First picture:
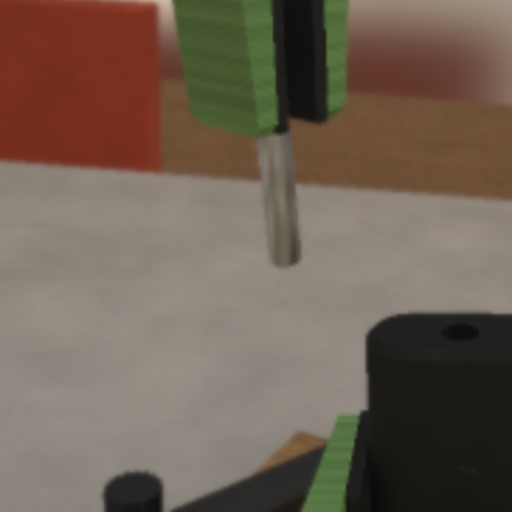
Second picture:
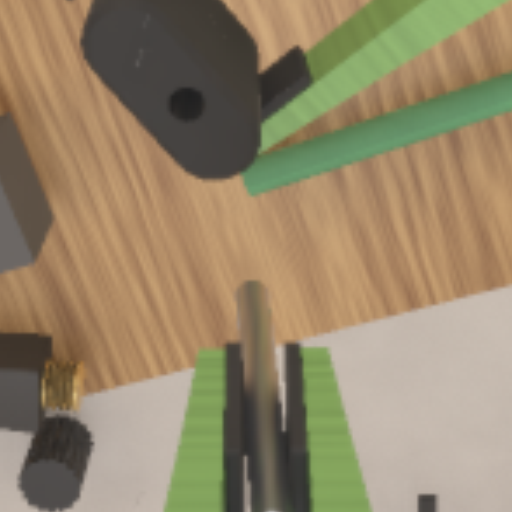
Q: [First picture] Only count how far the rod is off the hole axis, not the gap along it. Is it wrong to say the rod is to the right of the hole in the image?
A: Yes

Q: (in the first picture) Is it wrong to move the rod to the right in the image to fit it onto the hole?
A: No

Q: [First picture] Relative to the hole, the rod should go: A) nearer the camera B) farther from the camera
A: A

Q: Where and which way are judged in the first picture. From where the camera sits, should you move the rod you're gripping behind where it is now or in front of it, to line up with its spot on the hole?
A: In front

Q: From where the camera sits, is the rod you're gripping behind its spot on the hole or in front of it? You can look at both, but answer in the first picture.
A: Behind
